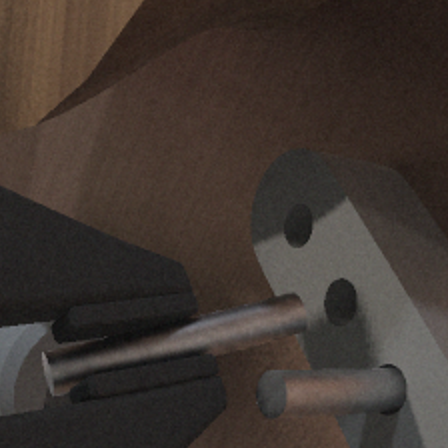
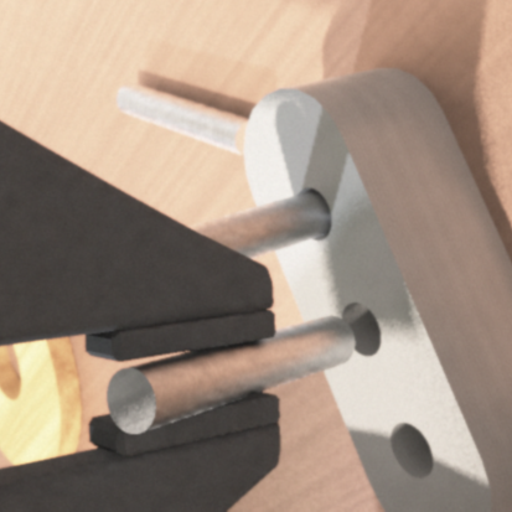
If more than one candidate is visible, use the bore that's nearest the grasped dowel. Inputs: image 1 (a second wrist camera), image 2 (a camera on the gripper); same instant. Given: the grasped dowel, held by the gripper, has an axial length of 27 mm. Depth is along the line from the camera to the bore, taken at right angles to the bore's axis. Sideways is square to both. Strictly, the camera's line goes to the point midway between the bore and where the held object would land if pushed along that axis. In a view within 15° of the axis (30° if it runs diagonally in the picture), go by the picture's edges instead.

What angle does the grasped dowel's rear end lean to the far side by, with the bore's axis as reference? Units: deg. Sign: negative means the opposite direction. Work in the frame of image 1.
13.5
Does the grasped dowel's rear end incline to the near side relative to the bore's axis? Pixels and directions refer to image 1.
no
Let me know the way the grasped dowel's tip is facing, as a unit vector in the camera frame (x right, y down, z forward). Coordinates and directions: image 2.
[0.57, 0.00, 0.82]
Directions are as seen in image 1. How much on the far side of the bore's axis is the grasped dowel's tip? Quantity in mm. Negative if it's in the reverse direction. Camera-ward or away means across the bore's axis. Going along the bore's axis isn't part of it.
1.4
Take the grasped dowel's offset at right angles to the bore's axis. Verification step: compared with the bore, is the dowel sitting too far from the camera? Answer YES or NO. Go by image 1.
YES
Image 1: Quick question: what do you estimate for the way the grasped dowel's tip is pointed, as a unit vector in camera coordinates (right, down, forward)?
[0.92, -0.17, 0.35]
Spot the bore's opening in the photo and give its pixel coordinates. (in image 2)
x=361, y=329
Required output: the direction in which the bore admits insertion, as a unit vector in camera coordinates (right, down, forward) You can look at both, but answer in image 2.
[0.78, -0.19, 0.60]
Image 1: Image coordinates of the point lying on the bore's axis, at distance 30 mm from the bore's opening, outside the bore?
x=91, y=284
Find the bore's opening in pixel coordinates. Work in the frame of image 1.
x=340, y=302
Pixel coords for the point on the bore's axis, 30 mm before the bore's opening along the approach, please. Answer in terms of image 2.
x=80, y=446
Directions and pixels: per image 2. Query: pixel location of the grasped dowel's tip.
x=333, y=340
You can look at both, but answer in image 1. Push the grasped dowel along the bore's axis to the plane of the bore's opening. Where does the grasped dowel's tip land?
x=331, y=314
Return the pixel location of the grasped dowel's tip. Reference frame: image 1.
x=296, y=312
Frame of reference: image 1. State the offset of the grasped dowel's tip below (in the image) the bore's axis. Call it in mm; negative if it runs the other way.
1.3
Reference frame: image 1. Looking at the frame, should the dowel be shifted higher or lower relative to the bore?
Higher
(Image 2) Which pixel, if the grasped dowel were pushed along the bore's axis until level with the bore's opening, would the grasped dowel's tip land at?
x=373, y=323
